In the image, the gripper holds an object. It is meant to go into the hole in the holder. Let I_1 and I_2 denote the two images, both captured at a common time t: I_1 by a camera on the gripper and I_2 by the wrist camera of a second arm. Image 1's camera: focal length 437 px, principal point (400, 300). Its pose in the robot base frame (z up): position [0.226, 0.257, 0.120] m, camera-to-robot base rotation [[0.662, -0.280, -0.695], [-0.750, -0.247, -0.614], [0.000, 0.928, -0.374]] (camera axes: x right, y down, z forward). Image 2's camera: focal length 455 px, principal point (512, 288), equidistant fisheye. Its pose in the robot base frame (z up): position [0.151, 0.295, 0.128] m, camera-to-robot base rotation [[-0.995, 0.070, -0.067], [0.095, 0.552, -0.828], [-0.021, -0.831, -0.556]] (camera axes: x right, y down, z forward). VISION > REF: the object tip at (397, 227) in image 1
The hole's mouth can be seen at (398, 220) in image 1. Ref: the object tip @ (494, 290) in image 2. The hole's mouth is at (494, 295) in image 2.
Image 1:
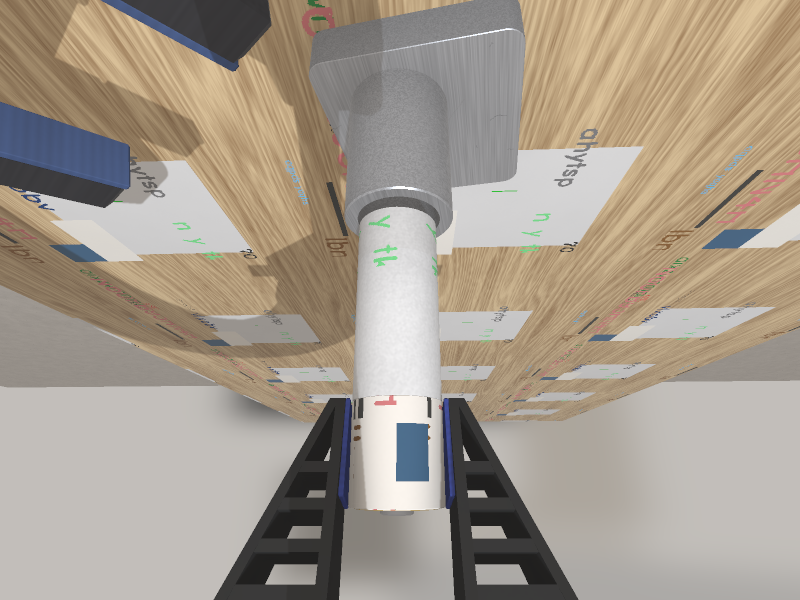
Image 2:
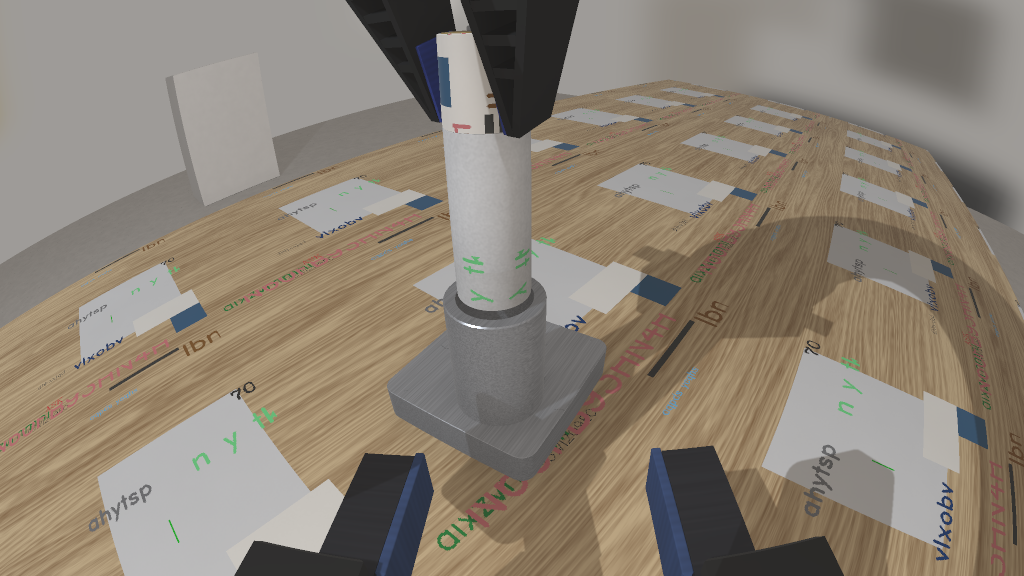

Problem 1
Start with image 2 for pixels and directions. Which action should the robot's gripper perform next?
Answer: It's lined up and straight, so guide it straight in.
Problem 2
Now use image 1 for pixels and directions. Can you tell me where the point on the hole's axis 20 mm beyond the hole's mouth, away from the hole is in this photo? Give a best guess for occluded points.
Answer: (398, 286)
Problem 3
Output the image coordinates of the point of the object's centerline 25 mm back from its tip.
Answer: (397, 312)
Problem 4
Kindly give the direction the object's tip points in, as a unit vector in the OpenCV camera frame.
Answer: [0.00, -0.93, 0.37]
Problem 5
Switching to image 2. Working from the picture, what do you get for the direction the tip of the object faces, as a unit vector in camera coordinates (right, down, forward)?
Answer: [0.02, 0.83, 0.56]
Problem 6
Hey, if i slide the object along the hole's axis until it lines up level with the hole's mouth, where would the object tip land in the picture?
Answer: (494, 296)
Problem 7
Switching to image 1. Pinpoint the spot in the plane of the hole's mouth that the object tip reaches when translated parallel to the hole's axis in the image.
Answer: (397, 220)
